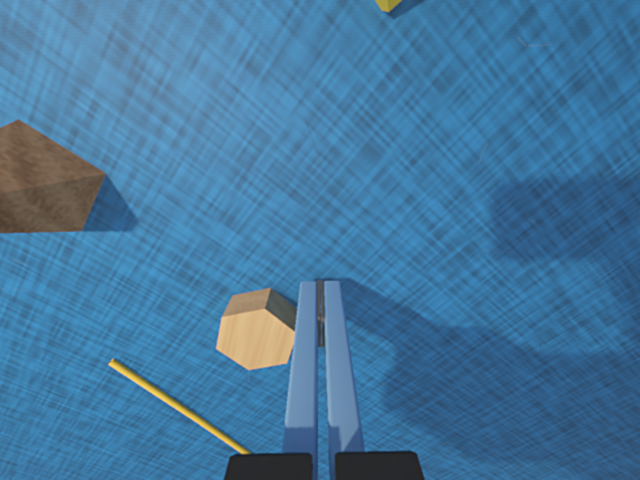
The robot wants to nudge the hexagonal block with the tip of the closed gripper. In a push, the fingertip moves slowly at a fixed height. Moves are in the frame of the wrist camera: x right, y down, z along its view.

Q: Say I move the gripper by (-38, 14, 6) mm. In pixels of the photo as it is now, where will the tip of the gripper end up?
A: (252, 316)

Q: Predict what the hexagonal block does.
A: It slides, and turns counterclockwise by about 35° (seen from above).
